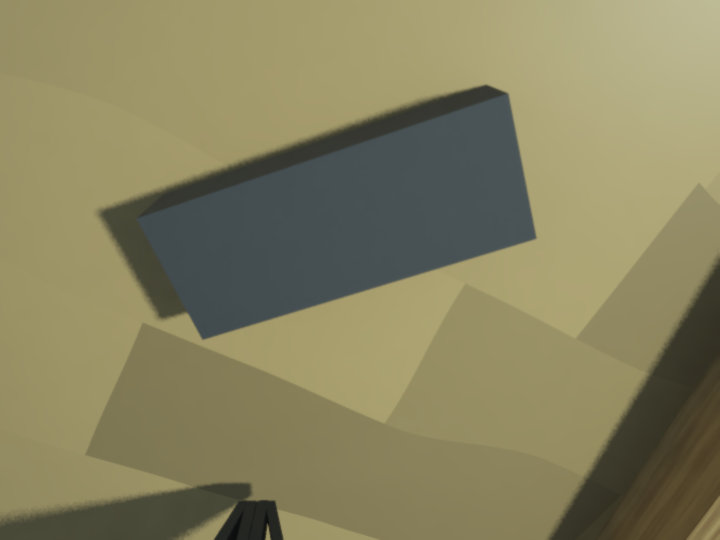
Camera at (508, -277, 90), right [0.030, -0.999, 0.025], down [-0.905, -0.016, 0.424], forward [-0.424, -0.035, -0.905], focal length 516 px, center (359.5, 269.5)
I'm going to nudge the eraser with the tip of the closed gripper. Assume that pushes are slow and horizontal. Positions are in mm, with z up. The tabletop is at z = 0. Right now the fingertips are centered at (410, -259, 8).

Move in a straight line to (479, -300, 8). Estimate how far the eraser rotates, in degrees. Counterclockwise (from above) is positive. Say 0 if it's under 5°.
14
